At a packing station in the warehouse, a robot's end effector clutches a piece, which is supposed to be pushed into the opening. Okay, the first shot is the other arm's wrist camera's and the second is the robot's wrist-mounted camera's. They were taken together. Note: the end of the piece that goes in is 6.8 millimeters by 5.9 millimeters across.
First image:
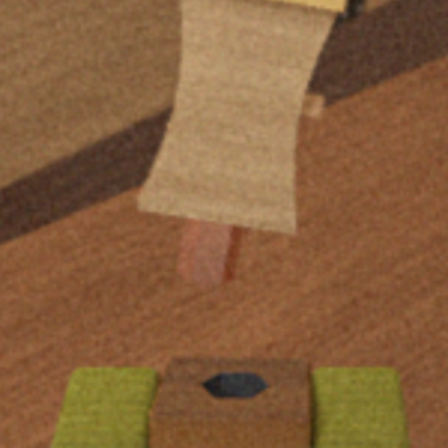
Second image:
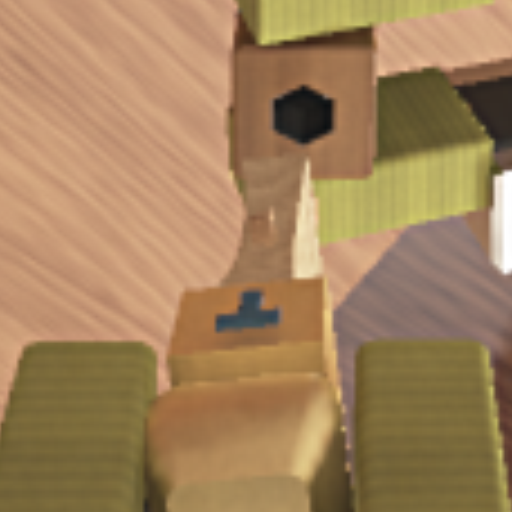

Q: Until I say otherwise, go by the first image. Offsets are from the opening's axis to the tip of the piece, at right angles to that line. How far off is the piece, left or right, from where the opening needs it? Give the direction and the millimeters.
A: 4 mm left
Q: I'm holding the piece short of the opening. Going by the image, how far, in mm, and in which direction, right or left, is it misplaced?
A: 4 mm, left
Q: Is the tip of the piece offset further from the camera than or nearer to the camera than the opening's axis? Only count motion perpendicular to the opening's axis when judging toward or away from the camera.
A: further
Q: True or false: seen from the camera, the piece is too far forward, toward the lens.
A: False
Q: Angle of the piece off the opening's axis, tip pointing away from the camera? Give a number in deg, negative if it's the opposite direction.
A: -1
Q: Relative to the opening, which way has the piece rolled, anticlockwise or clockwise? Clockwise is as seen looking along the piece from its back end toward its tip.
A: anticlockwise
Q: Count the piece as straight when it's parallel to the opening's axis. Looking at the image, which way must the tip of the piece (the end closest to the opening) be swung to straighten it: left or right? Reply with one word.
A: right
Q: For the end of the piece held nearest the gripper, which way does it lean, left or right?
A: right
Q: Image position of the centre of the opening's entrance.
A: (235, 385)
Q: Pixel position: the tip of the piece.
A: (204, 277)
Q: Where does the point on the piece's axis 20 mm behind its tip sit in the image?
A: (236, 108)
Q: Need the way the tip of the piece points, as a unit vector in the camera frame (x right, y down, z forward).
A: [-0.18, 0.98, 0.01]
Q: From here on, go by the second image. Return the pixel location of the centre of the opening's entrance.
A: (303, 115)
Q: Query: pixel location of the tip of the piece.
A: (289, 207)
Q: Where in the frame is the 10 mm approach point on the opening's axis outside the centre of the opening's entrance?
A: (301, 165)
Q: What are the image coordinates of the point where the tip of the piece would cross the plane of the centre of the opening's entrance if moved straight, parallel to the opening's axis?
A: (292, 144)
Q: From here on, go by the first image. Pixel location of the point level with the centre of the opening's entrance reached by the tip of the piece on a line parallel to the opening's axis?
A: (203, 379)
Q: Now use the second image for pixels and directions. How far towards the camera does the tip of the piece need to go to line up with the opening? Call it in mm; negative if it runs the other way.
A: 4
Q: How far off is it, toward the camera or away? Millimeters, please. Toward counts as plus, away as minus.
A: -4 mm
